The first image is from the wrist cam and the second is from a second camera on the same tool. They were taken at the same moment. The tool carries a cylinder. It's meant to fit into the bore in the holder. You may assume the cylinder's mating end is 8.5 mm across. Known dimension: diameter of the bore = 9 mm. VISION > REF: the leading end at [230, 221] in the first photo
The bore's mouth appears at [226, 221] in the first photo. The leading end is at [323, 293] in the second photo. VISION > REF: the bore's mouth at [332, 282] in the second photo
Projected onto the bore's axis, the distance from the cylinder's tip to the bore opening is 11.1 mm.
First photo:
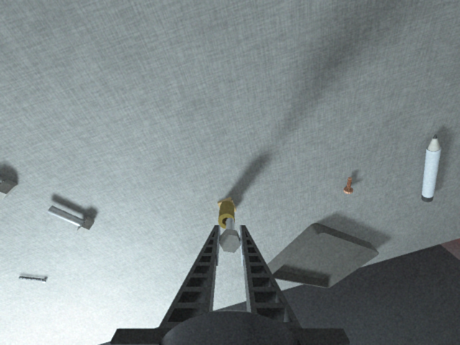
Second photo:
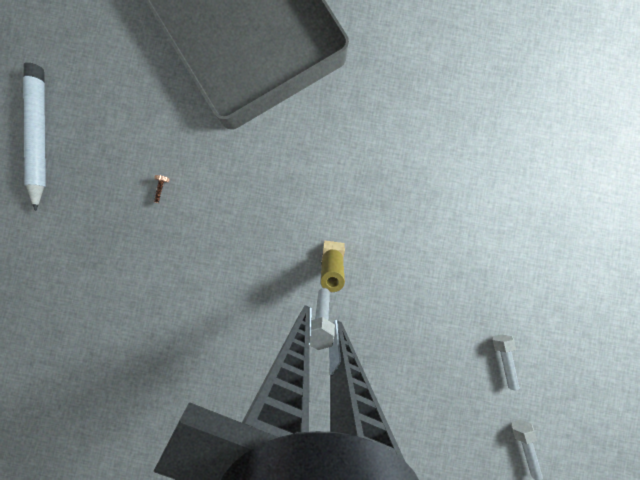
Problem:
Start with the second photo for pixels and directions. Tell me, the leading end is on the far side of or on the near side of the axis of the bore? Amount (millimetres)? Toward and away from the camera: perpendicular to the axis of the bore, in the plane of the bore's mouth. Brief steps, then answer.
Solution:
The second photo: leading end at [323, 293], bore at [332, 282]
The first photo: leading end at [230, 221], bore at [226, 221]
Let g be the gap along the axis, d the offset away from the second photo's camera, and s the offset to the right in the second photo
s ≈ -6.2 mm
In the second photo it looks 7.9 mm out along the axis: 0.52 g + 0.85 d + 0.02 s = 7.9
In the first photo it looks -0.1 mm out along the axis: 0.44 g - 0.78 d + 0.45 s = -0.1
Solving: g = 11.0 mm, d = 2.7 mm
Answer: 2.7 mm to the far side

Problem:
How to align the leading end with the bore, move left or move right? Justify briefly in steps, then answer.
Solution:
Leading end at [323, 293], bore at [332, 282]
Gap along the axis ≈ 11.1 mm
Pushed straight in, it lands at [324, 284]
Its miss has a component of 8.0 px left
Scale that way ≈ 1.3 px/mm
Offset = 8.0 / 1.3 = 6.2 mm
Answer: right
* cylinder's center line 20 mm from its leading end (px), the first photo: [230, 230]
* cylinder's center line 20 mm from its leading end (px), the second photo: [322, 311]
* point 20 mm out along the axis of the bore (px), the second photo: [332, 297]
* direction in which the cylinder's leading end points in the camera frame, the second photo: [0.07, -0.42, 0.90]
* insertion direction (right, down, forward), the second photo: [0.05, -0.38, 0.92]
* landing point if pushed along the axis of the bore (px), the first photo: [230, 216]
